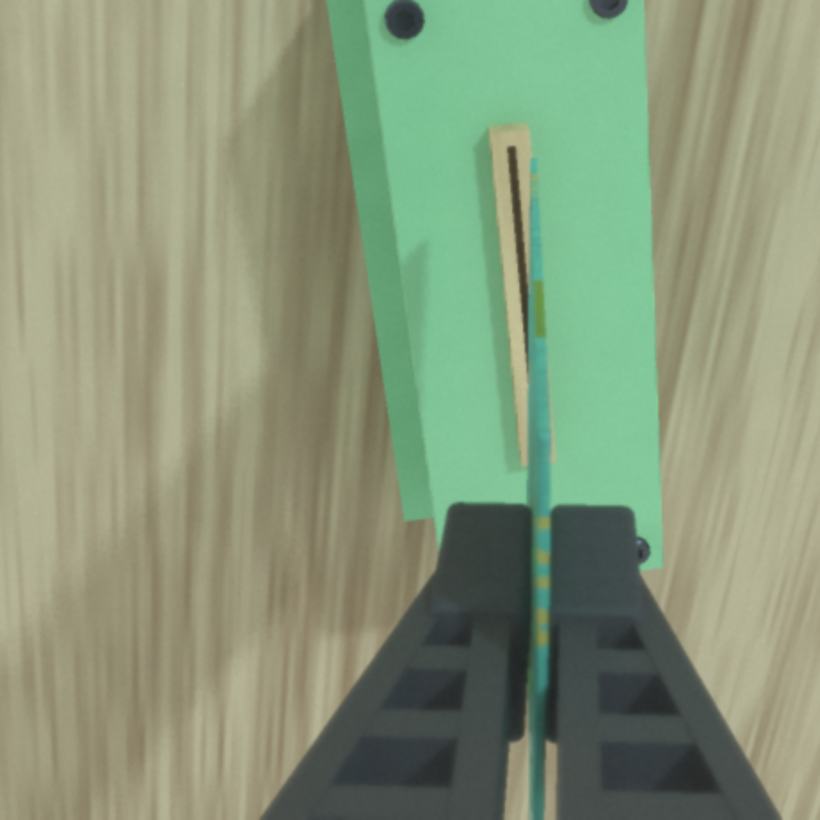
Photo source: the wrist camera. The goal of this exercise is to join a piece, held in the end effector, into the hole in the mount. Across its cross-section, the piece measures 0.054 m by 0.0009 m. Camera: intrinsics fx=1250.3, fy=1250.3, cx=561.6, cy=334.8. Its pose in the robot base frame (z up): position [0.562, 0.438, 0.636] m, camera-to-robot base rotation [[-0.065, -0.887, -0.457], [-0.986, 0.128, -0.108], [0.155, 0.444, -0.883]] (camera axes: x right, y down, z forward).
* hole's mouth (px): (525, 309)
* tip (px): (531, 343)
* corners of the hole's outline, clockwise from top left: (507, 152), (516, 151), (541, 448), (533, 449)
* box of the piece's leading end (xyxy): [526, 167, 536, 501]
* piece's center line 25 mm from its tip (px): (533, 417)
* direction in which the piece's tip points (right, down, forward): [-0.03, -0.36, 0.93]
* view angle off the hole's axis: 26°
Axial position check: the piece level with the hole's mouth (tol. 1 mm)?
no
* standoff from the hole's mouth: 20.6 mm
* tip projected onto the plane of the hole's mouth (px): (514, 284)
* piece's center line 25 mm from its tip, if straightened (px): (557, 432)
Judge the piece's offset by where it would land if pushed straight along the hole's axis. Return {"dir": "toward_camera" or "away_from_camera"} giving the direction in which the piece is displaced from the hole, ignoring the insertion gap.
{"dir": "toward_camera"}
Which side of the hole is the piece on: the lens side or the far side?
the lens side
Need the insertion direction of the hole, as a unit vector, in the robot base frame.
[0.00, 0.00, -1.00]
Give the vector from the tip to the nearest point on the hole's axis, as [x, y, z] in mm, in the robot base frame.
[-4.6, -1.5, 0.0]
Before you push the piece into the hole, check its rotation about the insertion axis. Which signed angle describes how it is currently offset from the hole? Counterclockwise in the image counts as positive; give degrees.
-5°
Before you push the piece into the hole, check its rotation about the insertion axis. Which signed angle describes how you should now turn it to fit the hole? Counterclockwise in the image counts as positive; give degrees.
+5°
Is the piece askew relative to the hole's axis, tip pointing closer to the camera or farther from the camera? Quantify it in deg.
7° farther
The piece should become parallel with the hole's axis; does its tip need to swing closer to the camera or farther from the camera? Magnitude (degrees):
7° closer
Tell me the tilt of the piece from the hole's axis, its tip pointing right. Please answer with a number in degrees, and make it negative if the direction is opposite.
6
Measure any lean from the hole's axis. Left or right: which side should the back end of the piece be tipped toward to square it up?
Right
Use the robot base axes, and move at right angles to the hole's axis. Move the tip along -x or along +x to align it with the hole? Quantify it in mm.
4.6 mm -x
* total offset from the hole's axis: 4.8 mm
